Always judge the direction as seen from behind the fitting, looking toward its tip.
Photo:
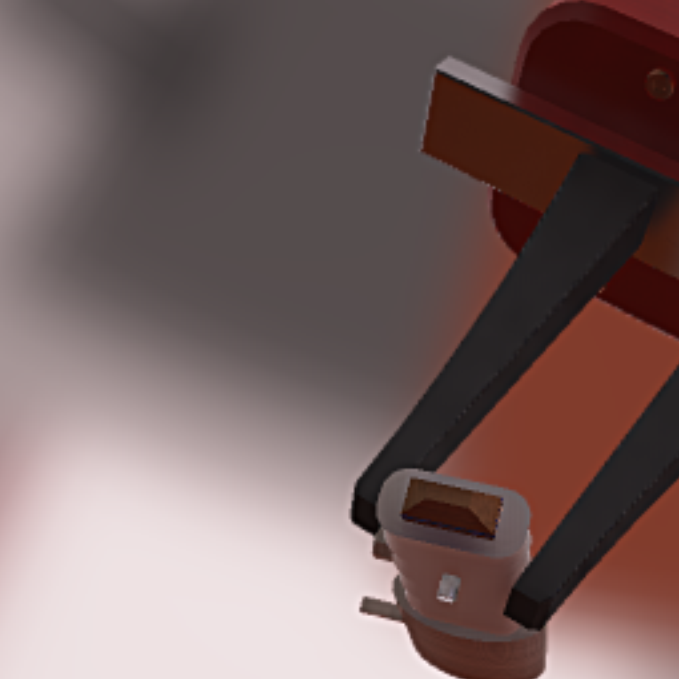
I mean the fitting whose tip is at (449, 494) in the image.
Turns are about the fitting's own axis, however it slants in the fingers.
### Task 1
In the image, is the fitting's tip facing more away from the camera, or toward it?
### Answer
Toward

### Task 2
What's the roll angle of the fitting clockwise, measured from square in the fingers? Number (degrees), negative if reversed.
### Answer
+18

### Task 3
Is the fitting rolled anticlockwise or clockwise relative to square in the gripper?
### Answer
Clockwise
